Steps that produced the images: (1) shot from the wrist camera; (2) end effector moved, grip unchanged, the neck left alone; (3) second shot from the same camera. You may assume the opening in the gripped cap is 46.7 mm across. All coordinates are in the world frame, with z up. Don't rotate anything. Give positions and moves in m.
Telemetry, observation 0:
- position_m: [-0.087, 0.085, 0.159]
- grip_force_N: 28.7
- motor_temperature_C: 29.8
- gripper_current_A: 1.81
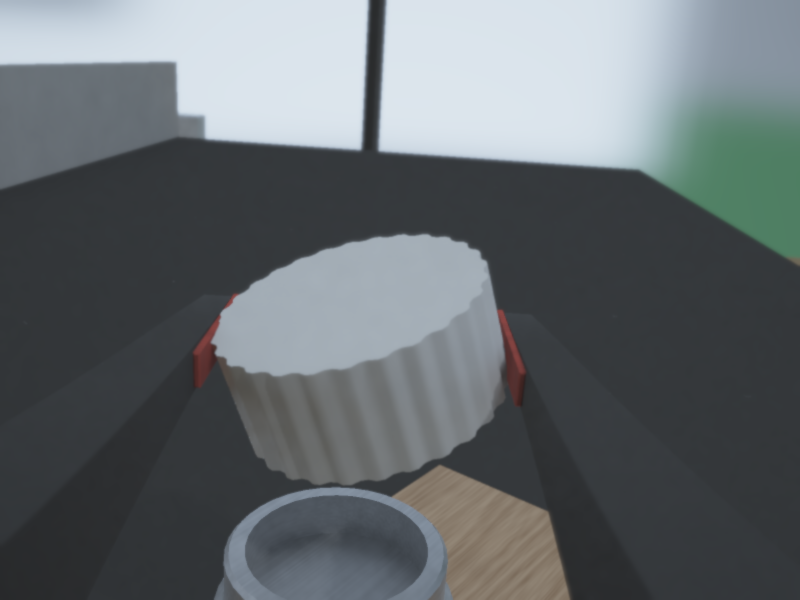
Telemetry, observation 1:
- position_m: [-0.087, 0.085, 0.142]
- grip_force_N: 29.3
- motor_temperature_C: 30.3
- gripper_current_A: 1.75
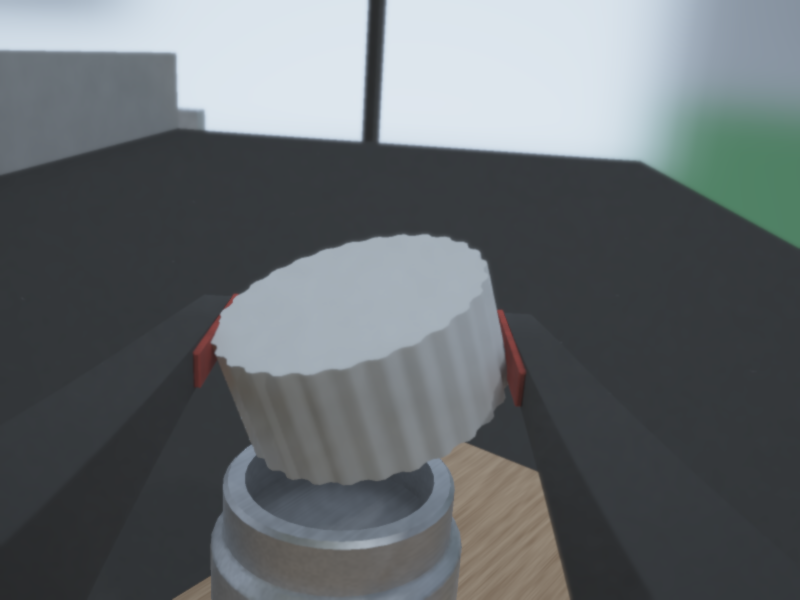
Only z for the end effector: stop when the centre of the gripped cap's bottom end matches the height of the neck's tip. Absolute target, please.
[-0.087, 0.085, 0.125]

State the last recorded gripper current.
1.75 A
